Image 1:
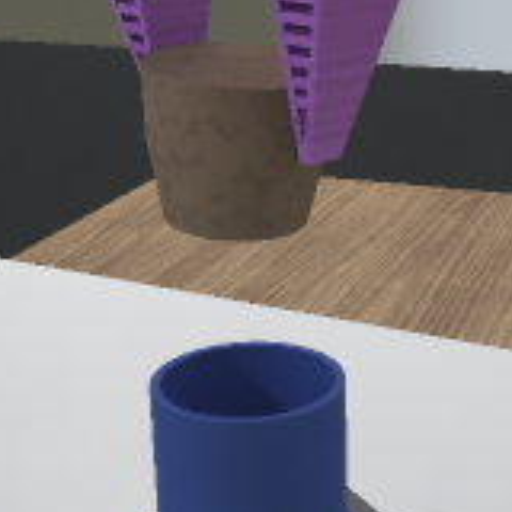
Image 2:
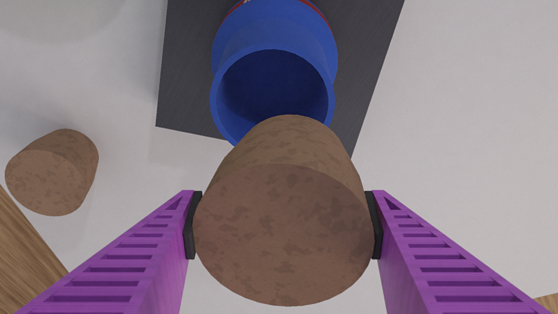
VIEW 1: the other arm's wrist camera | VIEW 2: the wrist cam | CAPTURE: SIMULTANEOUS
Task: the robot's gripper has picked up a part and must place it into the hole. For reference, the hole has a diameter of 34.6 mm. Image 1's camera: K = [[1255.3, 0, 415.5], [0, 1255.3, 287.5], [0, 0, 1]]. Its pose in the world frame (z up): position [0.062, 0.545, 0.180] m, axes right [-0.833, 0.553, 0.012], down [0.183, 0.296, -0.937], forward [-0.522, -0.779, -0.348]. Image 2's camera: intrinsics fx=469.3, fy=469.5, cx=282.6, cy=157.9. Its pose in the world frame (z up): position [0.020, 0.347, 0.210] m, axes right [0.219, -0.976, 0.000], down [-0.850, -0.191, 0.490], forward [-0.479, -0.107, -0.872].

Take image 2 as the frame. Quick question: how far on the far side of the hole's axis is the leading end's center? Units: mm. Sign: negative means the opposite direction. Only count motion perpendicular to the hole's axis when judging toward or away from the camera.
2.9
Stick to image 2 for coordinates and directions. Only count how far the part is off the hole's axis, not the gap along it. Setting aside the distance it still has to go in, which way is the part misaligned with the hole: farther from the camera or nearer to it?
Farther
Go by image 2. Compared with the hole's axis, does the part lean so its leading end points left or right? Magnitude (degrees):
right, 5°
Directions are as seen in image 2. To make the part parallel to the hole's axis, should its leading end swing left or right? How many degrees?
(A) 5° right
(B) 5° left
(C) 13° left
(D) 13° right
B
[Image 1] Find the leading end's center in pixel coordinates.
(236, 215)
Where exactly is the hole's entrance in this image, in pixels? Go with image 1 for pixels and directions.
(248, 379)
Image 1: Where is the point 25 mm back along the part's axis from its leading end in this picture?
(239, 89)
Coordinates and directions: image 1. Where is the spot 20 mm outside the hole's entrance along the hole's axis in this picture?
(244, 284)
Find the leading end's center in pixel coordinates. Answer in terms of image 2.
(291, 164)
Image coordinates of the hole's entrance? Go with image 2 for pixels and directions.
(272, 104)
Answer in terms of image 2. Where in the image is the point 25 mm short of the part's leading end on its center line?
(283, 226)
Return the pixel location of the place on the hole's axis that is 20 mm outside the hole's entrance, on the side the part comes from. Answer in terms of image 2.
(270, 133)
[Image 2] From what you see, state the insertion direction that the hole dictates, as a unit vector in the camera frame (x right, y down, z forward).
[0.00, -0.49, 0.87]
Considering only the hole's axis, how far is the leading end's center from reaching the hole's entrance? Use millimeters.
31.9 mm
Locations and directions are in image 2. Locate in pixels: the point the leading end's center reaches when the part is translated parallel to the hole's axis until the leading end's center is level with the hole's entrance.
(290, 113)
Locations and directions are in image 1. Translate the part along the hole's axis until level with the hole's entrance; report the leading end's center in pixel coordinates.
(242, 366)
